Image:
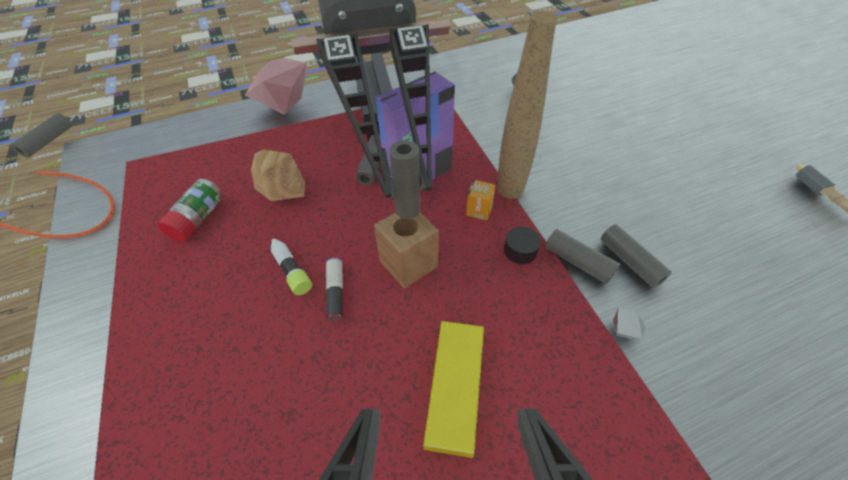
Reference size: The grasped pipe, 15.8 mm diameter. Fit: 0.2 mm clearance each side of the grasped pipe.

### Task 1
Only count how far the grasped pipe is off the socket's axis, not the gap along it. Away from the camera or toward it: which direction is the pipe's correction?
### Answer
Toward the camera.
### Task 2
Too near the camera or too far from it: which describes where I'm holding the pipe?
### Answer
Too far from it.
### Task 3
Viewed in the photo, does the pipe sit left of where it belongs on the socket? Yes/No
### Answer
No
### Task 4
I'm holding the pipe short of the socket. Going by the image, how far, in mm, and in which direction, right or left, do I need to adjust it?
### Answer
2 mm, left
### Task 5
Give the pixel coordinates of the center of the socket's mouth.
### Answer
(405, 226)
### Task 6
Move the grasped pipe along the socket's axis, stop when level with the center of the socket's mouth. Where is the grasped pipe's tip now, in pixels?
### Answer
(408, 220)
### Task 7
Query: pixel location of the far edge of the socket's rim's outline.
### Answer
(404, 217)
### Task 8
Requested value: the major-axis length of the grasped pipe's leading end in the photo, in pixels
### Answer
25
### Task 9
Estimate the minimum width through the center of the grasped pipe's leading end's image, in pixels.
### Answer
19
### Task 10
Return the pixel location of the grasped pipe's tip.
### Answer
(407, 209)
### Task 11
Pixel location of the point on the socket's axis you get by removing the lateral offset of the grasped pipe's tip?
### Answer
(404, 215)
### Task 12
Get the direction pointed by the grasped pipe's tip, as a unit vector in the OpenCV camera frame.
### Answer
[0.01, 0.62, 0.78]
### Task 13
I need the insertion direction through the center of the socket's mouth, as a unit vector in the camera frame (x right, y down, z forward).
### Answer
[0.02, 0.62, 0.78]
